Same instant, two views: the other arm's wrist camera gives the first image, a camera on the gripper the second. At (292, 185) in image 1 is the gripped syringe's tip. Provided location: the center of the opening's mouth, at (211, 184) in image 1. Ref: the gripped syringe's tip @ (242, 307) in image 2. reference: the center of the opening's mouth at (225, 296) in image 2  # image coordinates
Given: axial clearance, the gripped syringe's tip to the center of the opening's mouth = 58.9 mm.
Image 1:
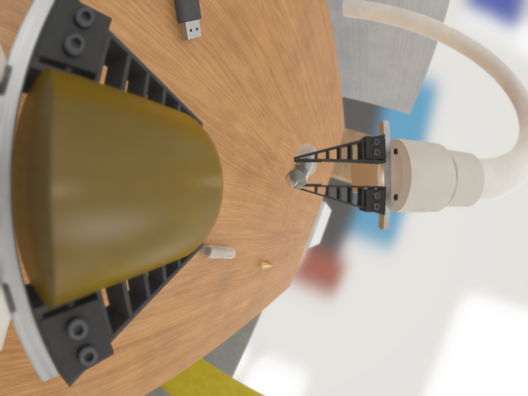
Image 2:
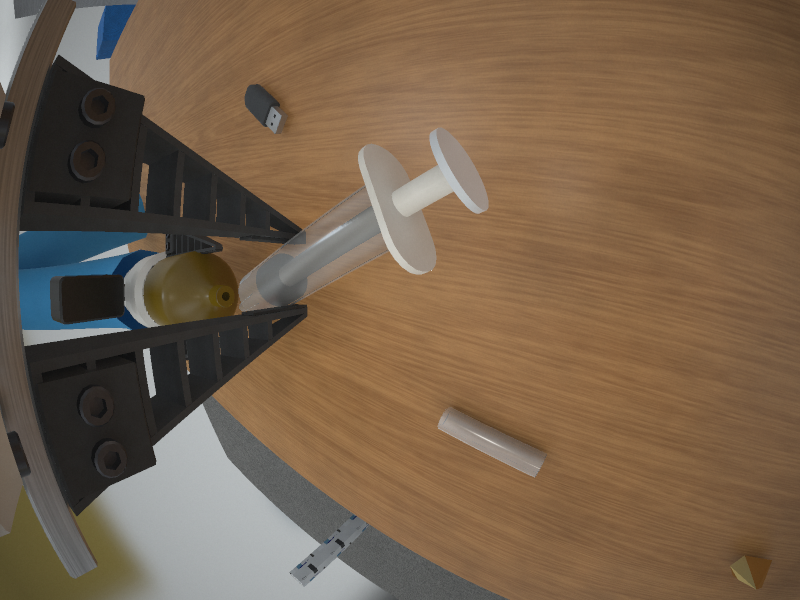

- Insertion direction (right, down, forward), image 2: [-0.82, -0.04, 0.57]

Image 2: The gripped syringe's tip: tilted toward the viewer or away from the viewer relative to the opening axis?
Away

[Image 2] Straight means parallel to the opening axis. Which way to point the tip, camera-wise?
Toward the camera.

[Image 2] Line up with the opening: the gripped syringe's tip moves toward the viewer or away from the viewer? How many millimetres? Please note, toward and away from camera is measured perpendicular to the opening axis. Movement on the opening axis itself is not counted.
23.1 mm away

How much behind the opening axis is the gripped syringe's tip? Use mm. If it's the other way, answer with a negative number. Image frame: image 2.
-23.1
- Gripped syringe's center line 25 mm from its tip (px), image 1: (299, 173)

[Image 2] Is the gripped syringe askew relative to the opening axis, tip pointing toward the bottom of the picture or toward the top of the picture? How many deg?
21° down
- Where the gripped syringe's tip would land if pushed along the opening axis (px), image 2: (182, 300)
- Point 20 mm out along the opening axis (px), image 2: (245, 297)
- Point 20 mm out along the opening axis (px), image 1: (232, 184)

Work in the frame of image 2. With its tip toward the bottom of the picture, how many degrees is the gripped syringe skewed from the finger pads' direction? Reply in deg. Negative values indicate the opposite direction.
+21
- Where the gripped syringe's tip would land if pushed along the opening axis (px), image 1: (259, 186)
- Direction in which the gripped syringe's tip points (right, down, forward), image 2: [-0.77, 0.33, 0.54]
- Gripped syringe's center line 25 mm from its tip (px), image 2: (284, 278)
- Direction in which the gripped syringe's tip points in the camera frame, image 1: [-0.31, 0.41, -0.86]

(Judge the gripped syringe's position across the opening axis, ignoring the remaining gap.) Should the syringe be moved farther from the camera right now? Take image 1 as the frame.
Yes

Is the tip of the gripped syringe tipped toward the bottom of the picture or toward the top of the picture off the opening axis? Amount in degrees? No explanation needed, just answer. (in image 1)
21° down

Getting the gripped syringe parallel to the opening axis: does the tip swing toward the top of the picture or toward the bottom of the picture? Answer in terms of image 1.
Up
